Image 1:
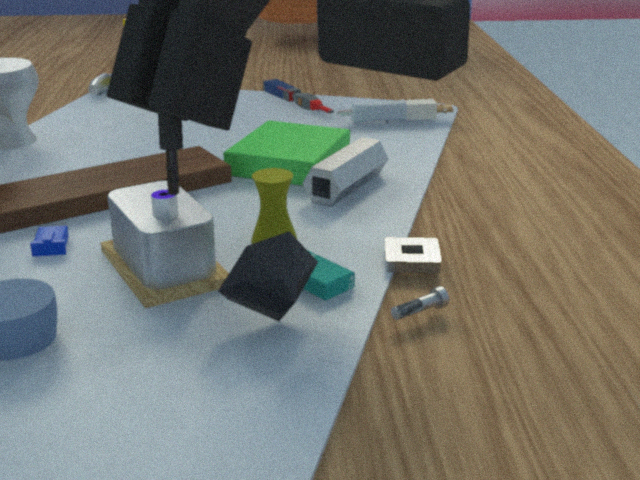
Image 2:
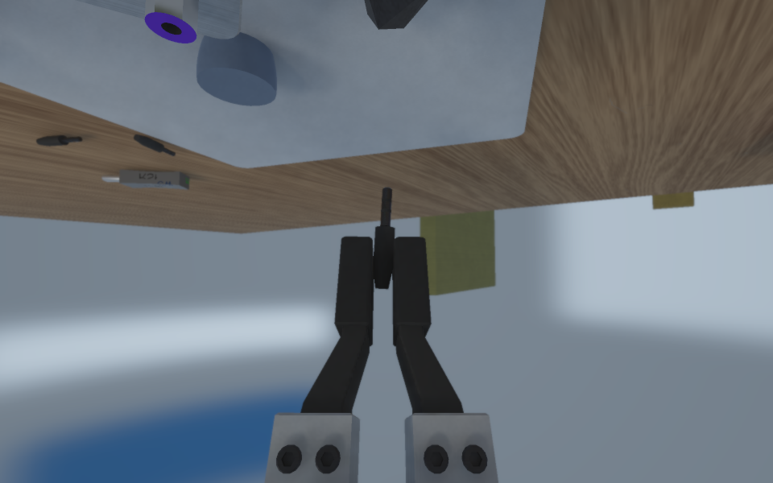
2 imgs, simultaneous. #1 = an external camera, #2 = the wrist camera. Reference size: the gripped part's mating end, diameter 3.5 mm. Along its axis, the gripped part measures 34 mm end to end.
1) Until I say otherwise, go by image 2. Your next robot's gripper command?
Tilt the gripped part's rear end 3.9° right and 4.2° away from the camera, pivoting on its tip. Move the gripped part 56.9 mm left and 29.4 mm toward the camera. Then slide it straight in.
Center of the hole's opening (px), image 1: [163, 194]
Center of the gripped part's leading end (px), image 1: [173, 194]
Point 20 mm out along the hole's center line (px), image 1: [159, 142]
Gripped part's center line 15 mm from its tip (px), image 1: [171, 144]
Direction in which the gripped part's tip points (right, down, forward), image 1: [-0.01, 0.95, 0.33]
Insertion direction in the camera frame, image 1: [0.00, 0.91, 0.42]
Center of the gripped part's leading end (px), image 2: [387, 188]
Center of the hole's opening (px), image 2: [171, 28]
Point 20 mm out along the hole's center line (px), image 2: [167, 117]
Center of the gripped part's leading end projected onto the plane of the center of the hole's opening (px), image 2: [387, 116]
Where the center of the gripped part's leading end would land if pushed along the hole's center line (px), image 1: [179, 271]
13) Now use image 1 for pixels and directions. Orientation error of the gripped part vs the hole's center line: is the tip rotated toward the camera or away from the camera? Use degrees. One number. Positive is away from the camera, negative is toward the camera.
-5.5
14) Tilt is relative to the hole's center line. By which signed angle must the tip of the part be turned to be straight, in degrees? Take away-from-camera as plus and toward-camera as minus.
+5.5°
